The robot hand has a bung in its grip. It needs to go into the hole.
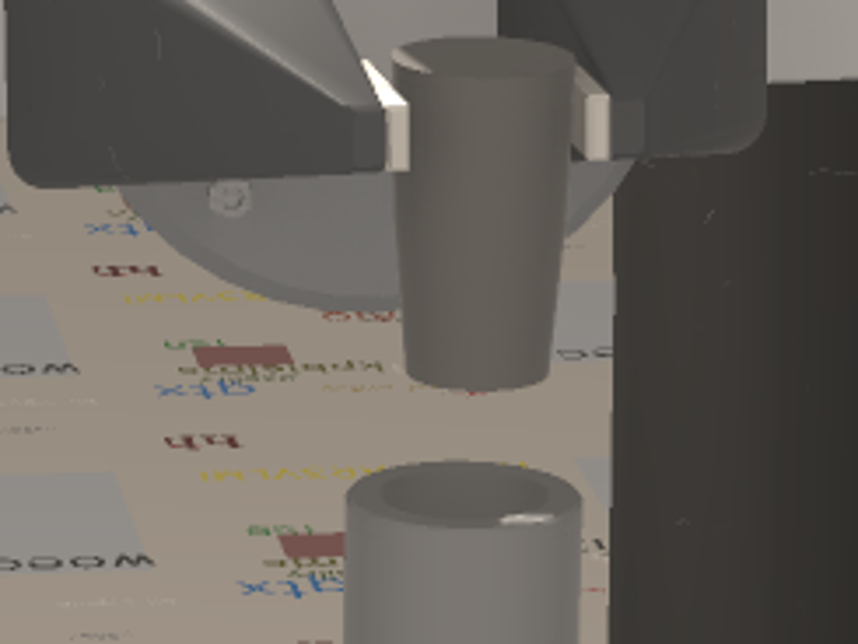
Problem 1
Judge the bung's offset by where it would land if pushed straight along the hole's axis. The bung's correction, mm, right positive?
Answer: -1.1 mm

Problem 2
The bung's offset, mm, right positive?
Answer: 1.1 mm

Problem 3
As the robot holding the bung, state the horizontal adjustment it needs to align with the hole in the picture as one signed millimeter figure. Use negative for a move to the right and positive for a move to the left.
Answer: +1.1 mm

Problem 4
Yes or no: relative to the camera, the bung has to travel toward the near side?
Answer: No

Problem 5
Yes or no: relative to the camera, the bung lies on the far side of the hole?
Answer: No

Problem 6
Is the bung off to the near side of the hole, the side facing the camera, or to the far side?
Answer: near
